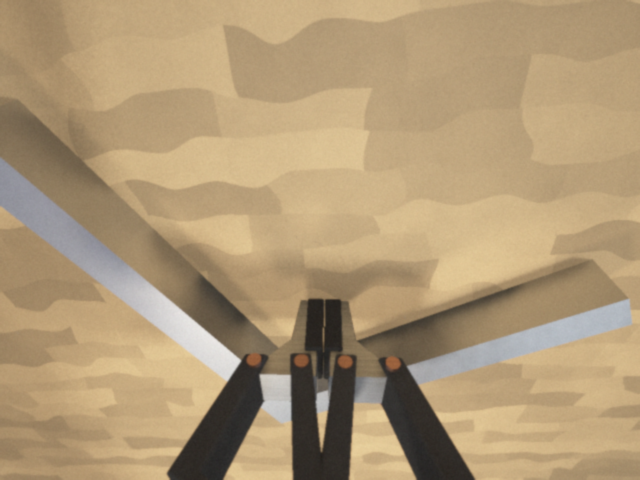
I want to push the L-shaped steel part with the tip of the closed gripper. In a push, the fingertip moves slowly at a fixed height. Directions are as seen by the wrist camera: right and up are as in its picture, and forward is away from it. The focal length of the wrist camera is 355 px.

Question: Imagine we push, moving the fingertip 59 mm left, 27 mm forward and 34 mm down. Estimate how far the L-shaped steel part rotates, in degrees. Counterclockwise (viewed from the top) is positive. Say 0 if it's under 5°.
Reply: 0

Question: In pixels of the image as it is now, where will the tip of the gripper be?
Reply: (198, 373)

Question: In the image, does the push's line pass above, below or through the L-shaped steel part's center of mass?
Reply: Through it
